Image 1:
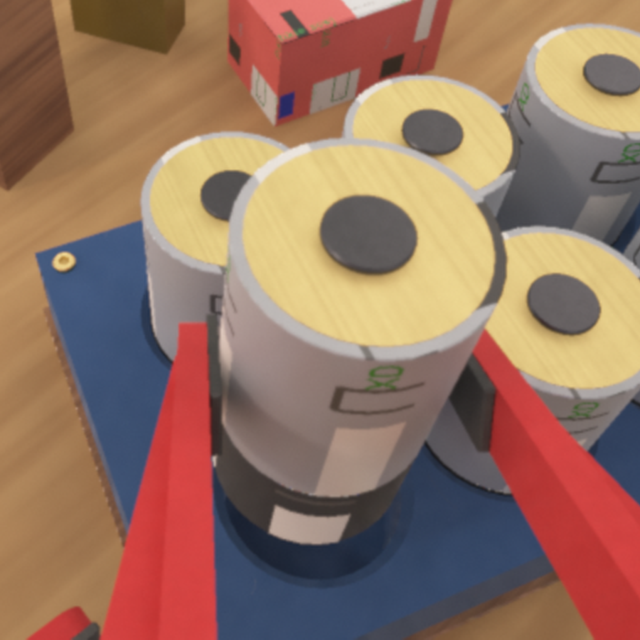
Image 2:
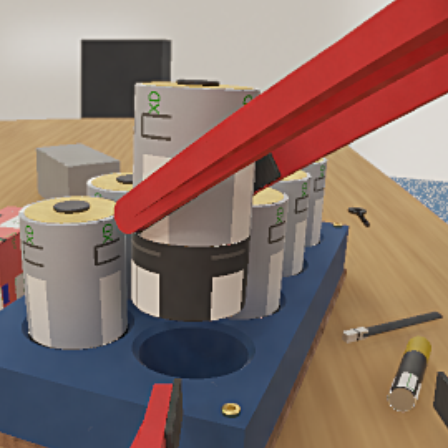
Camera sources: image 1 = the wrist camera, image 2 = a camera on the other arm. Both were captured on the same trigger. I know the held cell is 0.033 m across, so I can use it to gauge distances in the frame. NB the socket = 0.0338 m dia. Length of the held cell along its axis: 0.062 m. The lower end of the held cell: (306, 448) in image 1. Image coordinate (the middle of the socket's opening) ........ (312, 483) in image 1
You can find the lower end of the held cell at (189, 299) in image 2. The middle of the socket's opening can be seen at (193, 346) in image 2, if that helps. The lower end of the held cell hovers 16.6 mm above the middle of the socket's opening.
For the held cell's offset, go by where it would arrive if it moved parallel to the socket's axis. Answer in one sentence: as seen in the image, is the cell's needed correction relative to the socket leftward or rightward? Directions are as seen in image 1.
Its needed correction is rightward.

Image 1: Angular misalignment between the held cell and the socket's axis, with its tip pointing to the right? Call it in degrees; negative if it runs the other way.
-1

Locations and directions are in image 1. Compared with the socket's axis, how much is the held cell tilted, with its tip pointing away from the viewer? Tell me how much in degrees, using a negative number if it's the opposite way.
-1

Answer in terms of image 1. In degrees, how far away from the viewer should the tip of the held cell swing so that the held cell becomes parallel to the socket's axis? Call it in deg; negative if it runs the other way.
1
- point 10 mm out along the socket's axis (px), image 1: (318, 463)
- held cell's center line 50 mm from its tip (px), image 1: (352, 288)
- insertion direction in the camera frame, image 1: [0.02, 0.60, 0.80]
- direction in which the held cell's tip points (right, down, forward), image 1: [-0.01, 0.61, 0.79]
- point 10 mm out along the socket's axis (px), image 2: (194, 317)
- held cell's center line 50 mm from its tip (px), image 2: (196, 125)
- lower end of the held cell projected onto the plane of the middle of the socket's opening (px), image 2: (187, 349)
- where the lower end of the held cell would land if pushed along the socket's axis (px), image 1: (299, 483)
